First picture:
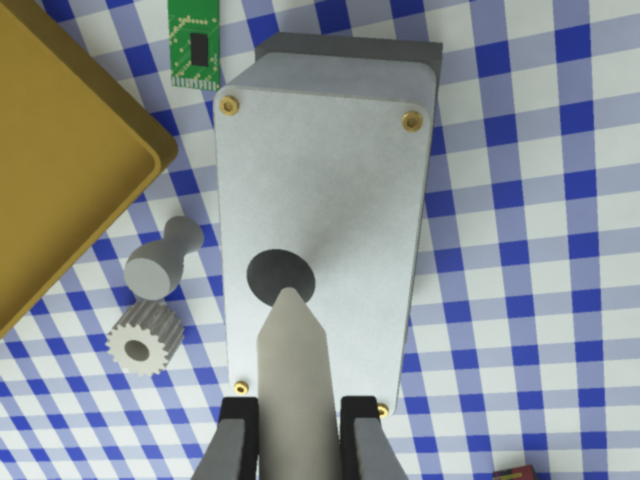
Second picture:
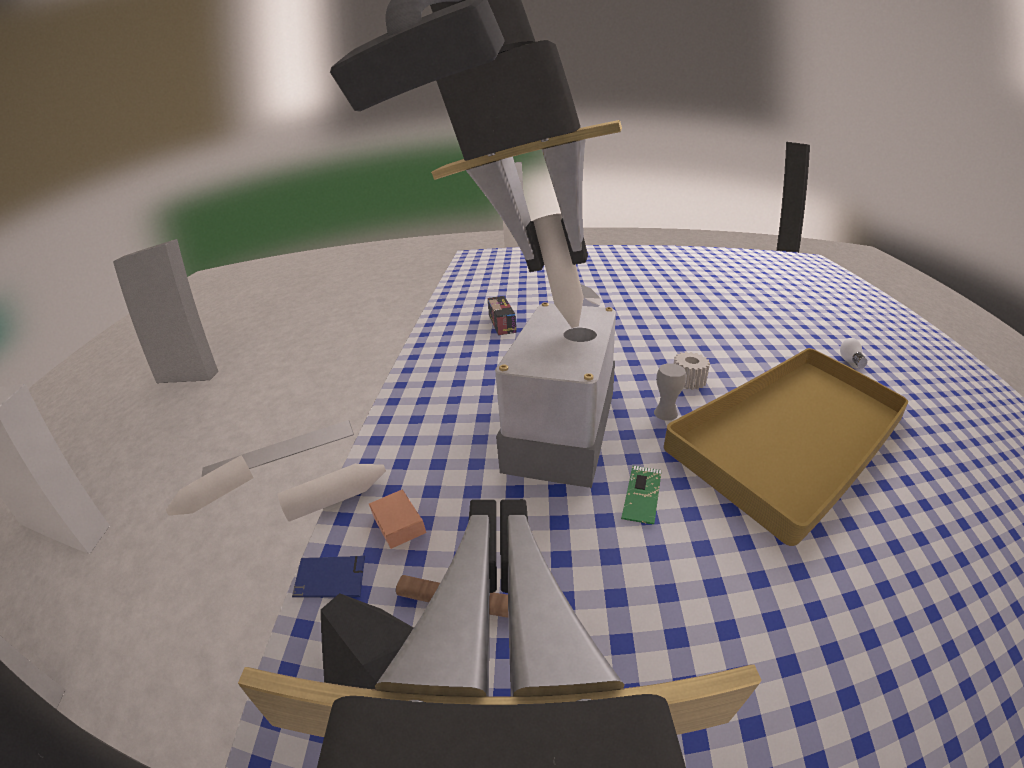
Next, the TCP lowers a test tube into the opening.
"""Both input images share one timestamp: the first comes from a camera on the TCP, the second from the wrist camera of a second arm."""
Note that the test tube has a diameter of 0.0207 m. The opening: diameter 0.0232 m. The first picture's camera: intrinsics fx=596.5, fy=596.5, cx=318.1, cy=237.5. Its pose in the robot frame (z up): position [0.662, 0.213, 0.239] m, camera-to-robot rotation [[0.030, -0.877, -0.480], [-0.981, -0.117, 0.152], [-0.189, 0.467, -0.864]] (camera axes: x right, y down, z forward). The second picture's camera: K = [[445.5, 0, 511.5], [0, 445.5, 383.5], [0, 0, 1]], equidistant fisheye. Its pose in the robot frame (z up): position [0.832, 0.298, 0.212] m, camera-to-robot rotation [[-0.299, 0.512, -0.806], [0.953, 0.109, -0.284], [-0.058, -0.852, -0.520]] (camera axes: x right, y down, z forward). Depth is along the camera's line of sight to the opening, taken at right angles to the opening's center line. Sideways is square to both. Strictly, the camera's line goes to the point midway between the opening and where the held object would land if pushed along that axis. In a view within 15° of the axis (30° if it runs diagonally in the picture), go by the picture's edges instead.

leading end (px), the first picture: (288, 292)
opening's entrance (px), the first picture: (280, 280)
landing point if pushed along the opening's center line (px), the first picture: (291, 284)
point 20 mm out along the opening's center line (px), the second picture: (580, 307)
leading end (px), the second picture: (575, 326)
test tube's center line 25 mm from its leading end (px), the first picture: (292, 357)
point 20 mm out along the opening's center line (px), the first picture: (264, 315)

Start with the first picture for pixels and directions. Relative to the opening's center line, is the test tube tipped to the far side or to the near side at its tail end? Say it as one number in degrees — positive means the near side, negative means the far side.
-8.0

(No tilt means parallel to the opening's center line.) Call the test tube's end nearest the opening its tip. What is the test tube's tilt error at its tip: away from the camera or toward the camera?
The tip is off by 8.0° toward the camera.
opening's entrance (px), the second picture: (580, 334)
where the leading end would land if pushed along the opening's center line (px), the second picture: (575, 333)

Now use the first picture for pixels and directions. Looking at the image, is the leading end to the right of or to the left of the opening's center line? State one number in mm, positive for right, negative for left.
4.0
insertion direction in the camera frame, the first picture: [0.19, -0.47, 0.86]

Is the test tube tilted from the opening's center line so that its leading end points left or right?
left

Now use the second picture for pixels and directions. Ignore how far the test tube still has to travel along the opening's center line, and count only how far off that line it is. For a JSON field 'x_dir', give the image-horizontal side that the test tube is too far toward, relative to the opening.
left

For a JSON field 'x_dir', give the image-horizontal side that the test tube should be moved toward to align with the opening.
right
